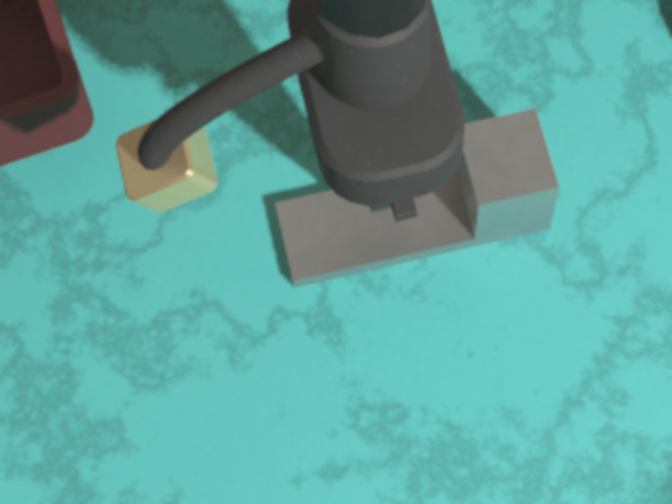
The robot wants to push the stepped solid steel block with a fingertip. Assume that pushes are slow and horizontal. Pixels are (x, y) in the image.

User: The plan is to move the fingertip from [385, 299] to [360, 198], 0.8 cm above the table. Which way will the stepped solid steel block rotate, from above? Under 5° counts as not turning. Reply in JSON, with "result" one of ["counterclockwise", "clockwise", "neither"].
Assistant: {"result": "clockwise"}
